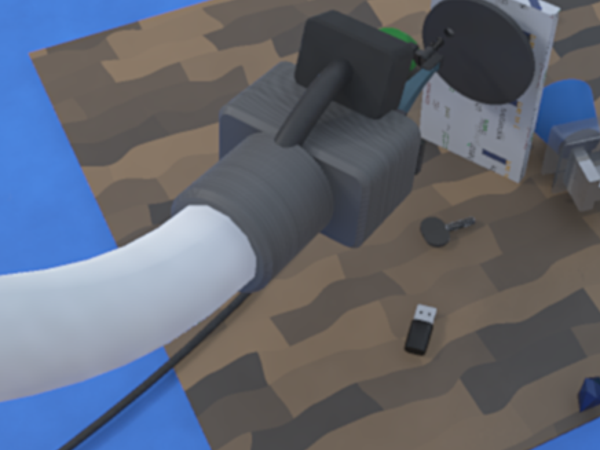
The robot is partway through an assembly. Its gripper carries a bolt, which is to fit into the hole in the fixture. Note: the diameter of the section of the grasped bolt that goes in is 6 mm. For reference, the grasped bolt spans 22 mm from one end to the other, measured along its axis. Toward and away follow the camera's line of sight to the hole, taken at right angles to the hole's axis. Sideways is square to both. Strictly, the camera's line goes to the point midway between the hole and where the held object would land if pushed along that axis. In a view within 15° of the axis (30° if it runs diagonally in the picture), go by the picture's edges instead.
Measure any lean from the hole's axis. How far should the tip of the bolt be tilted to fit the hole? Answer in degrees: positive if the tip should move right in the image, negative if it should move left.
-4°

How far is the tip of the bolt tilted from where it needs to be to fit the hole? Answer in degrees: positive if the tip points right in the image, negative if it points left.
+4°

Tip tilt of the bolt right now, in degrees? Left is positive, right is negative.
-4°

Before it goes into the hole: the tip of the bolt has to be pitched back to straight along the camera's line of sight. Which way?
Away from the lens
